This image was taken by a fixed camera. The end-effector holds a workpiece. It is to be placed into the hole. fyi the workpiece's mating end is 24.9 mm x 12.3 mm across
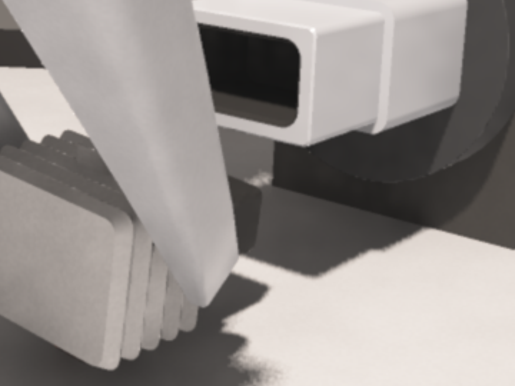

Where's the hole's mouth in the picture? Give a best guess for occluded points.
[233, 73]

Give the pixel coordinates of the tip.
[207, 198]

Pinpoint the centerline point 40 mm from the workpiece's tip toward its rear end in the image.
[49, 256]

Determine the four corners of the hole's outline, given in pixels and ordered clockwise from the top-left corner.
[177, 24], [297, 45], [292, 124], [175, 98]

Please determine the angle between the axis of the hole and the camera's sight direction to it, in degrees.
38 degrees

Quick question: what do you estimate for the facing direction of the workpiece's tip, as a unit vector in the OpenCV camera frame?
[0.60, -0.16, 0.78]

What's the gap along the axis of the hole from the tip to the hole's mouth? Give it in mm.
2.9 mm

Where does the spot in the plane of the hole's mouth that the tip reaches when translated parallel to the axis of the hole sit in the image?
[217, 194]

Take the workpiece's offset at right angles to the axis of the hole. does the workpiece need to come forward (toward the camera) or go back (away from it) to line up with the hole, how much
forward, 12.0 mm

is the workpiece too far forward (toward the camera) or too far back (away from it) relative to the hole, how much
too far back, 12.0 mm

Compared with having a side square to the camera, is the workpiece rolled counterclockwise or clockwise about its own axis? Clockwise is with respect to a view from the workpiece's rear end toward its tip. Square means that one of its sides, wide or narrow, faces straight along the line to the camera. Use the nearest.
clockwise

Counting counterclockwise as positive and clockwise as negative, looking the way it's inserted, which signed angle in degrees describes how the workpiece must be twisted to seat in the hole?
6°

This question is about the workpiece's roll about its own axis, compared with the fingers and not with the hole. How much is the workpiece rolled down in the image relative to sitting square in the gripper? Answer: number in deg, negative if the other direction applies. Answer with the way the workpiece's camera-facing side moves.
5

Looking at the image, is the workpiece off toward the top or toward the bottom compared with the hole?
It's off toward the bottom of the image.

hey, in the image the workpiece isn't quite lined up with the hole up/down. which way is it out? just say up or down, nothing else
down
